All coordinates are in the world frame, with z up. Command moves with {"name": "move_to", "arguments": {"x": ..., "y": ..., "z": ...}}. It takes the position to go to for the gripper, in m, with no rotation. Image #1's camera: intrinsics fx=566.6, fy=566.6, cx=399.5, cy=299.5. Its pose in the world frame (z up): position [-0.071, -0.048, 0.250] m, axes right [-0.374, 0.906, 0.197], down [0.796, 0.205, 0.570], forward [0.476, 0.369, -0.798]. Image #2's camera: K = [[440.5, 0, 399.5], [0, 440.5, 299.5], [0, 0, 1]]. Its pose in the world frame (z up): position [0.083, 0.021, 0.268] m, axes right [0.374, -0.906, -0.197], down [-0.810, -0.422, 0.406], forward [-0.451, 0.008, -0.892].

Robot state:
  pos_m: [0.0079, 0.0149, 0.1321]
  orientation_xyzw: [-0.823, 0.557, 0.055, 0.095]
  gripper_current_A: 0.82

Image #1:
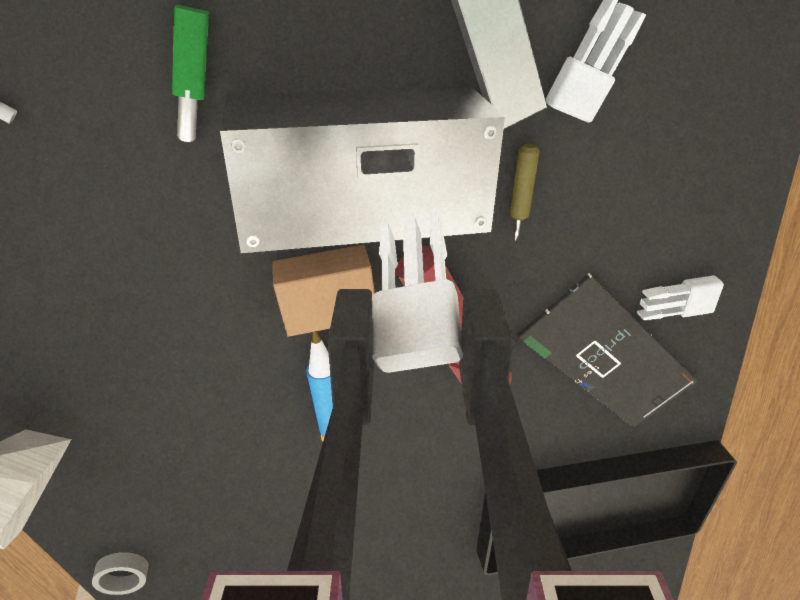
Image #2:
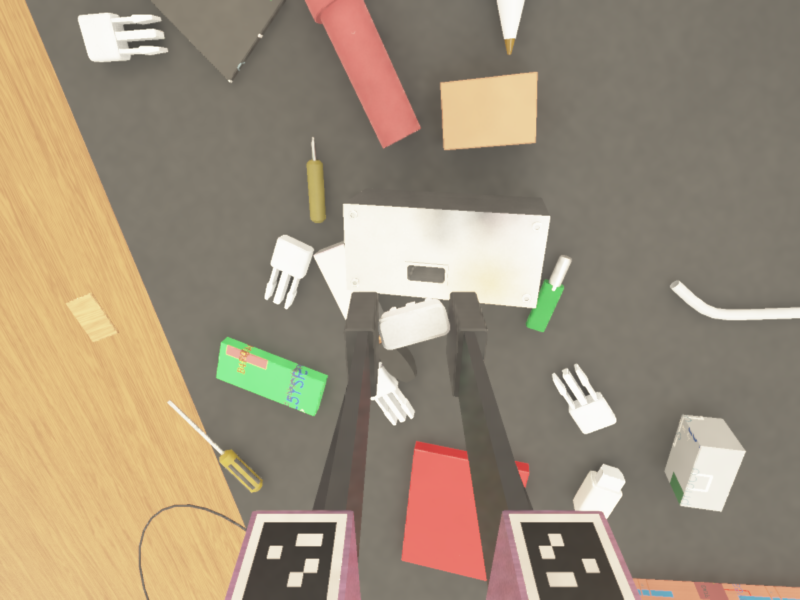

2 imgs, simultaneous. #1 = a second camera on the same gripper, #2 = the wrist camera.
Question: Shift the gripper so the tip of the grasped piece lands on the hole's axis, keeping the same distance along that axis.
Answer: {"name": "move_to", "arguments": {"x": 0.0061, "y": 0.0156, "z": 0.1321}}
